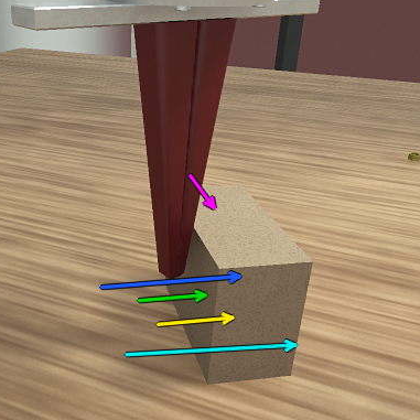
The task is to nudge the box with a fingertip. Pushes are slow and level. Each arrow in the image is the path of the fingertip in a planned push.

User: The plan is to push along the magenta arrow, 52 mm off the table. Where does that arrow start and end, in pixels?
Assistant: From (190, 175) to (213, 207)

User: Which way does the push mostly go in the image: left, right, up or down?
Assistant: down

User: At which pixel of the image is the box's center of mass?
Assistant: (225, 274)

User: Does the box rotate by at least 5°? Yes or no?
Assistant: No
